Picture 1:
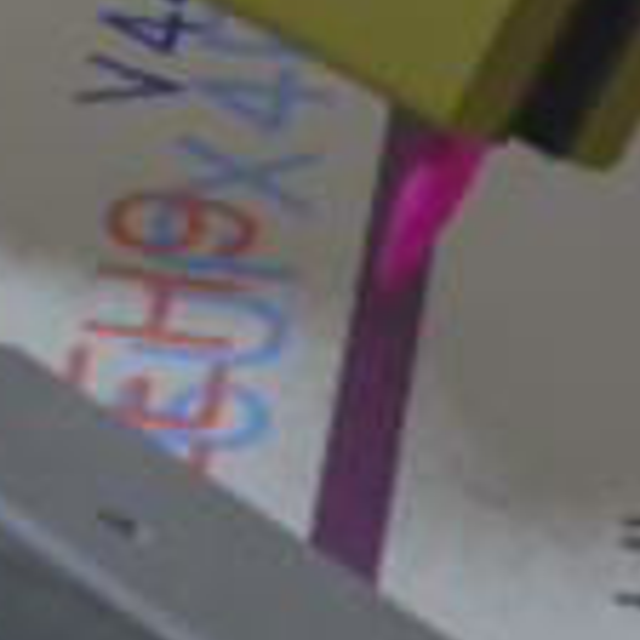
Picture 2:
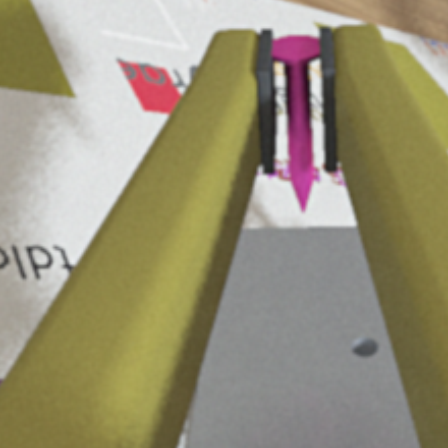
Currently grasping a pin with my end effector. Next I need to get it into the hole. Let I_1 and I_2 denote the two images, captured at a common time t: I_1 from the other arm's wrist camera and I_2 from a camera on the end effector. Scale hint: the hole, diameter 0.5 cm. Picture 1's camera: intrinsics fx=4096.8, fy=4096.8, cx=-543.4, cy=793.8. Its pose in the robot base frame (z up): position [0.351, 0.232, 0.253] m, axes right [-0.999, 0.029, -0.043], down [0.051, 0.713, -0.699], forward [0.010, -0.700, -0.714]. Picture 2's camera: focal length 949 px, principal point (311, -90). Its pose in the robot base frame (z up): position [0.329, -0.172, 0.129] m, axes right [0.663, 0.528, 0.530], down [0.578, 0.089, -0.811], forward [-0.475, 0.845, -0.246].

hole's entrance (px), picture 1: (125, 525)
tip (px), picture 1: (380, 287)
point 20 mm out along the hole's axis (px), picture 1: (241, 307)
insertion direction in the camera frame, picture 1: [-0.40, 0.84, 0.36]
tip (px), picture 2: (303, 211)
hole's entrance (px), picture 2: (364, 347)
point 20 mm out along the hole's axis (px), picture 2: (362, 252)
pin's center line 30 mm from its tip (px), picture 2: (296, 57)
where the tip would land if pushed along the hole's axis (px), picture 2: (308, 330)
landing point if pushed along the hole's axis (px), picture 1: (232, 559)

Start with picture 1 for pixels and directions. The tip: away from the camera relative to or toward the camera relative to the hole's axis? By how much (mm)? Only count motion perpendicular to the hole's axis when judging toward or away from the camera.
away, 6.7 mm

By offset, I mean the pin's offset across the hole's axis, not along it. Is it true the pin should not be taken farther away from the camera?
Yes

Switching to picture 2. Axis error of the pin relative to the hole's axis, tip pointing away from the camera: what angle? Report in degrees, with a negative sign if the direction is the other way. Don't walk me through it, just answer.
0
